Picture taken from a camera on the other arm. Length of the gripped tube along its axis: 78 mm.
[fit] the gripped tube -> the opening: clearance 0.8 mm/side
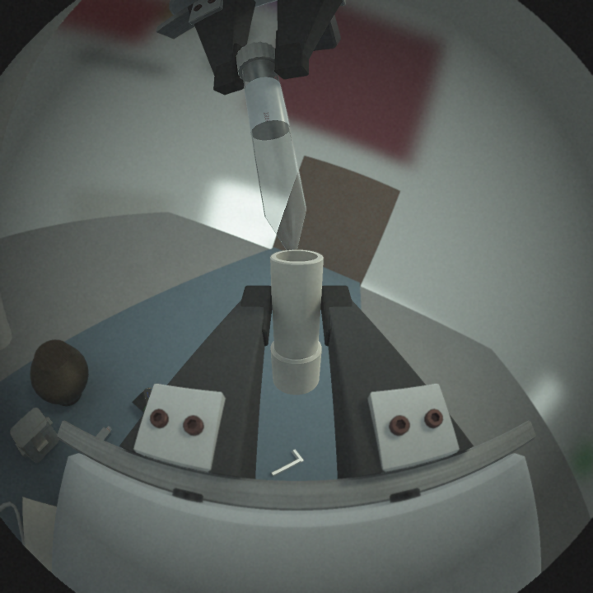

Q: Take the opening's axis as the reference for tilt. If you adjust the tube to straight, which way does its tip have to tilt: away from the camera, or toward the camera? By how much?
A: Away from the camera, 15 degrees
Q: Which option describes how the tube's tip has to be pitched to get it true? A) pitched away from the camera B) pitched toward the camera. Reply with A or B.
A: A
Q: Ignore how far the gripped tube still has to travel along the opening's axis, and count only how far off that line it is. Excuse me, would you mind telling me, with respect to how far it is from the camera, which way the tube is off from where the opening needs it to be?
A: Too near the camera
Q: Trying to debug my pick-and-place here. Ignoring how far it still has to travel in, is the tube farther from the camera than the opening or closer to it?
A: Closer
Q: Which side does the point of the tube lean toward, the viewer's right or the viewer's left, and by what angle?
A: The viewer's right, 10°
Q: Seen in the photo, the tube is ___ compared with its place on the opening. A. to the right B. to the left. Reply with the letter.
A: B
